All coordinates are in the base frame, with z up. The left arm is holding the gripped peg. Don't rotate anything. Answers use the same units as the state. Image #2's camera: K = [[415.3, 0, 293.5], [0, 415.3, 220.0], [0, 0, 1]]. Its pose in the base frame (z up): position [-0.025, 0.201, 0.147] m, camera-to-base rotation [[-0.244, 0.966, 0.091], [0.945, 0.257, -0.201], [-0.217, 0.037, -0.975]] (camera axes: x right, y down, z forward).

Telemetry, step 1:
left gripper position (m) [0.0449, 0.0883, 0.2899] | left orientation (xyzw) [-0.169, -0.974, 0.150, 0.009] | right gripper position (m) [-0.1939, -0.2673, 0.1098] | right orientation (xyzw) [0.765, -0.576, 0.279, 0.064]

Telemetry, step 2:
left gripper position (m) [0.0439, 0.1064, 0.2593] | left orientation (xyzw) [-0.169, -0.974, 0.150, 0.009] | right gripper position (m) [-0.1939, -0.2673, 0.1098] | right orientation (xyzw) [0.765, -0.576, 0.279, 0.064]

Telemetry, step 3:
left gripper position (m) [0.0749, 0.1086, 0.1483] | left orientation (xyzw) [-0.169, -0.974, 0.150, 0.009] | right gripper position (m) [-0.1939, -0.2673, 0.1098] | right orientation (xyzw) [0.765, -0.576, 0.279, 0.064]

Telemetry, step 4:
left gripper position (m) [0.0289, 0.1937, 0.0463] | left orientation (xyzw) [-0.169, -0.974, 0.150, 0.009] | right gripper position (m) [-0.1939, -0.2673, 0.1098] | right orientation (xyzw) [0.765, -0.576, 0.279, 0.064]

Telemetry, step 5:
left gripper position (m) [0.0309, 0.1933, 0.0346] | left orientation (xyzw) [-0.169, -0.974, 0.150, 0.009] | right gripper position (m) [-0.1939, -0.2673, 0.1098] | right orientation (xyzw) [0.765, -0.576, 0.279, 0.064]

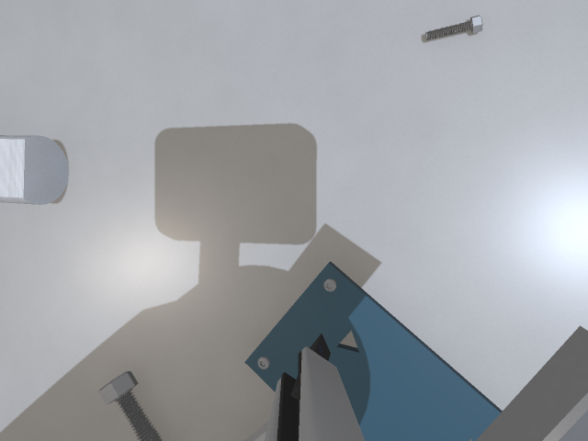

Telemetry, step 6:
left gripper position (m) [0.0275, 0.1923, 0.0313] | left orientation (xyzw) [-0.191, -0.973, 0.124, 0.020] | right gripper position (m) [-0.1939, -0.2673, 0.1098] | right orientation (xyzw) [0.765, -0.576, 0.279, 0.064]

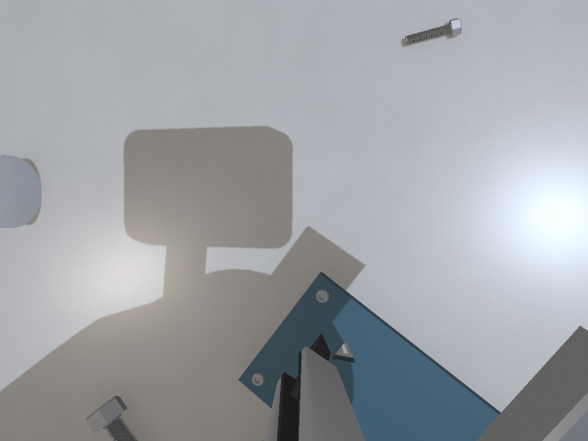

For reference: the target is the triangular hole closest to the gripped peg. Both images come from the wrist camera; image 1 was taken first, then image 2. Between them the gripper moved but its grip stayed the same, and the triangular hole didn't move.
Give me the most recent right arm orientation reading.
[0.765, -0.576, 0.279, 0.064]
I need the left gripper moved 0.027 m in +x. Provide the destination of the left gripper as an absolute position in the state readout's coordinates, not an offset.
[0.0545, 0.1923, 0.0313]
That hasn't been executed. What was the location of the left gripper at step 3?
[0.0749, 0.1086, 0.1483]
